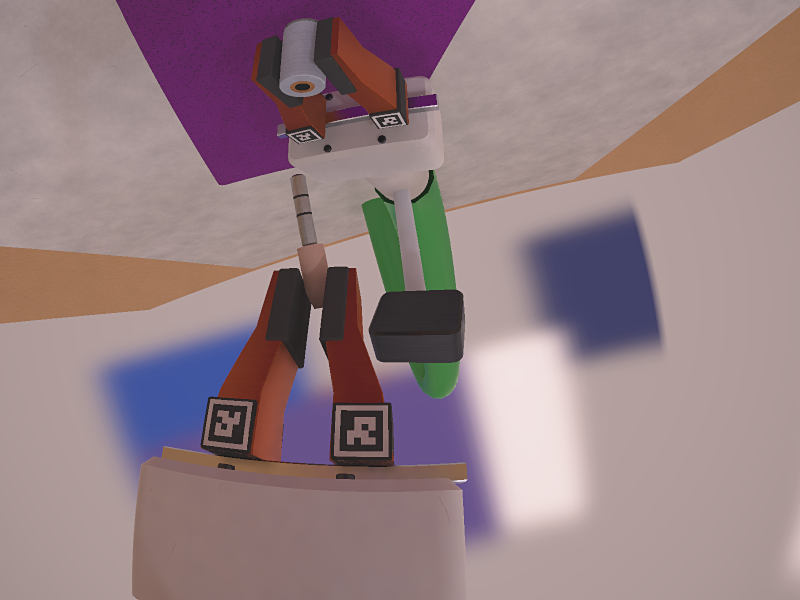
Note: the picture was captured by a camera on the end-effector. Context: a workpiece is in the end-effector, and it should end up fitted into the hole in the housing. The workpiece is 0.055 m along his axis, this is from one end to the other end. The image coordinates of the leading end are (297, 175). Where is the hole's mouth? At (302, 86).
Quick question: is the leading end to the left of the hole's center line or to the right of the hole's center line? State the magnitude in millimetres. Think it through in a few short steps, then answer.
Leading end at (297, 175), hole at (302, 86)
Gap along the axis ≈ 41.7 mm
Pushed straight in, it lands at (298, 87)
Its miss has a component of 3.7 px to the left
Scale that way ≈ 2.28 px/mm
Offset = 3.7 / 2.28 = 1.6 mm
=> left, 1.6 mm

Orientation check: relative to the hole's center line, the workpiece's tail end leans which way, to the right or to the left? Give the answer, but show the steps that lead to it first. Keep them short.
Leading end at (297, 175)
50 mm back along its center line: (320, 295)
If it were straight, that would be at (302, 298)
The difference has a component of 18.2 px to the right
At about 2.49 px/mm, that's 18.2 / 2.49 = 7.3 mm
Its tail end leans asin(7.3 / 50) = 8° that way, so its leading end points to the left
=> right

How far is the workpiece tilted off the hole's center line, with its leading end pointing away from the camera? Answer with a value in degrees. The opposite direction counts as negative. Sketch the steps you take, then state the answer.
If it were straight, the workpiece would be seen about 74° from end-on
It's seen about 72° from end-on
Its tail end leans 74 - 72 = 2° nearer to the camera, so its leading end points further from the camera
=> 2
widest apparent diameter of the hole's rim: 15 px
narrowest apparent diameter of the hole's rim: 7 px
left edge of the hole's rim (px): (294, 87)
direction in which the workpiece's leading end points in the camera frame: [-0.20, -0.98, -0.08]
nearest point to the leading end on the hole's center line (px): (301, 175)
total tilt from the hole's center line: 9°
